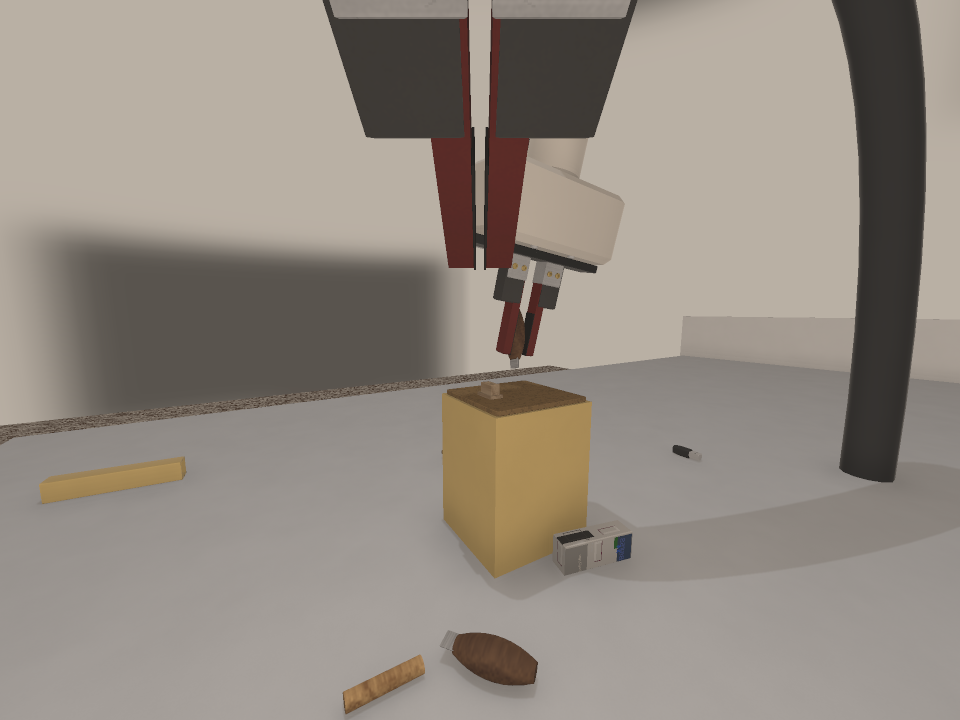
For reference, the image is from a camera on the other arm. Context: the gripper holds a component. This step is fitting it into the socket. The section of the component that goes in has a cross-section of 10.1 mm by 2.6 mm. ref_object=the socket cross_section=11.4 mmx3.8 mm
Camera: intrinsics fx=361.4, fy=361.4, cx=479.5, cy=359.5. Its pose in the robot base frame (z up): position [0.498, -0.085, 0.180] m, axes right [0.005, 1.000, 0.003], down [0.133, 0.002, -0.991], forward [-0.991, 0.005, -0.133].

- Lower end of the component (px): (515, 368)
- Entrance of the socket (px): (490, 383)
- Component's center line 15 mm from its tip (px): (514, 349)
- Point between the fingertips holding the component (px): (514, 353)
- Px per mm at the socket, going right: 1.3
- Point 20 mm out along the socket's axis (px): (490, 357)
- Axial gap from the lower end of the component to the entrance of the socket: 10.1 mm
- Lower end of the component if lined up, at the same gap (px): (490, 370)
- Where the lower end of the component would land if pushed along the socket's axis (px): (515, 380)

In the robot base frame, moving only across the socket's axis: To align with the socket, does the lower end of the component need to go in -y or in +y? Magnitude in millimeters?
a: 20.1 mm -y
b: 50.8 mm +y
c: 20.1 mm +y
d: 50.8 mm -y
a

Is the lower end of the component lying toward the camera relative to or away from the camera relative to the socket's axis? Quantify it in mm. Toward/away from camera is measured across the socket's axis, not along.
Hard to tell from this view: probably between 8.0 mm away and 24.0 mm away. I'd look again from closer, or from another side.

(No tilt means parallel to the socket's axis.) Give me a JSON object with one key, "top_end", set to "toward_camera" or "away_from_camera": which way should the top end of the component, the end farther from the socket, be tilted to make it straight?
{"top_end": "toward_camera"}

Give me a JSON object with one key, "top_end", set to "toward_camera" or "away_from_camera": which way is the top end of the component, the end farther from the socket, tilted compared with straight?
{"top_end": "away_from_camera"}

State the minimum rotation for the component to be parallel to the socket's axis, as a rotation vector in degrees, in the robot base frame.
[-1, 16, 0]

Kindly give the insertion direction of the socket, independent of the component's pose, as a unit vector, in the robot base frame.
[0.00, 0.00, -1.00]

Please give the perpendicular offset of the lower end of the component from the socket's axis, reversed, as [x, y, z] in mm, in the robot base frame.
[10.0, -20.1, 0.0]

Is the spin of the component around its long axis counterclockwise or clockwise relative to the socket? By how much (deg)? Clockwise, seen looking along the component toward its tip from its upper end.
Unclear from this view: somewhere between 22 degrees clockwise and 14 degrees counterclockwise. I'd look again from closer, or from another side.
